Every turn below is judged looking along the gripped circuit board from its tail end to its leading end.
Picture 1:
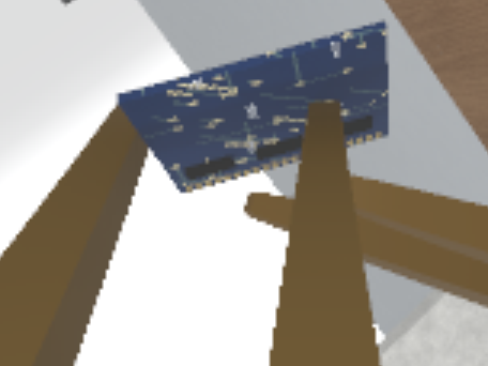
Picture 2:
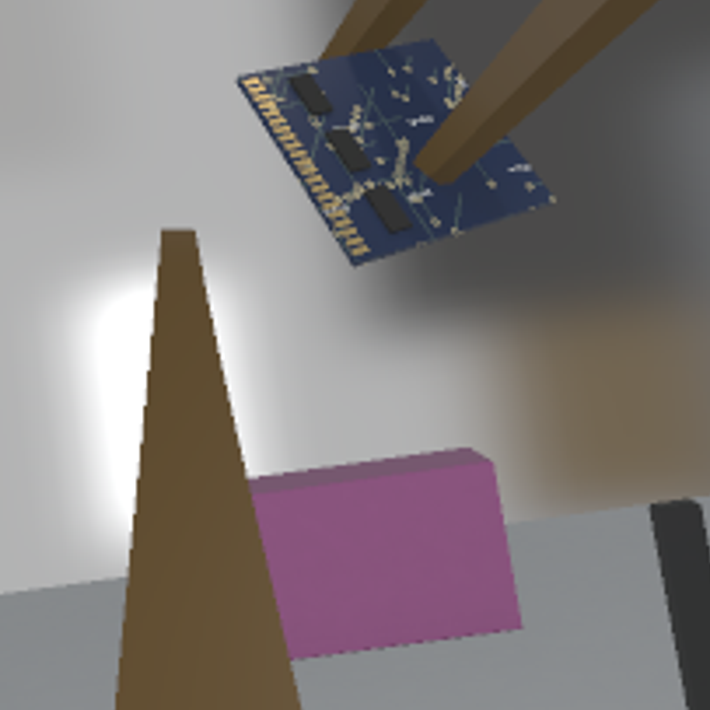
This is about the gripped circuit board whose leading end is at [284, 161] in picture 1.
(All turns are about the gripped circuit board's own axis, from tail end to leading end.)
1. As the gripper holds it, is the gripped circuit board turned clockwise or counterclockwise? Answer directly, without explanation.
Counterclockwise
